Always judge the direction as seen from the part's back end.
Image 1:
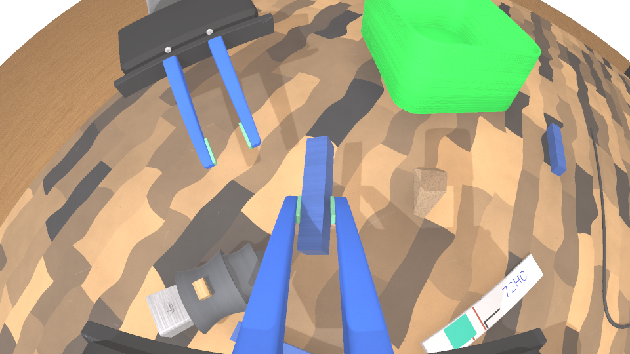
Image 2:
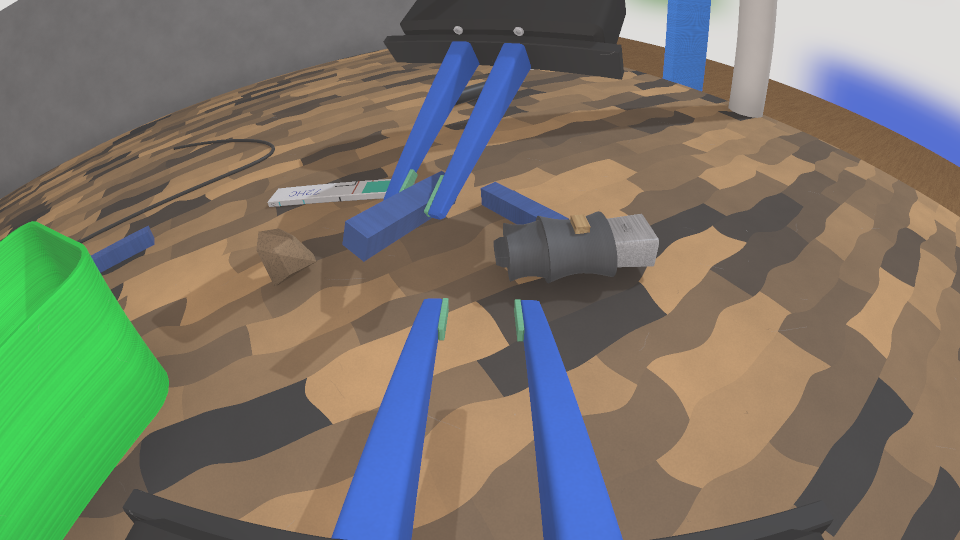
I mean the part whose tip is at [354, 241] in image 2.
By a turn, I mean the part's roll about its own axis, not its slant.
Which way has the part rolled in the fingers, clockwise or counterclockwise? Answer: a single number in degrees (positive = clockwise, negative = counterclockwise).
-20
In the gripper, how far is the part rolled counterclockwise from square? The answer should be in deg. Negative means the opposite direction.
20
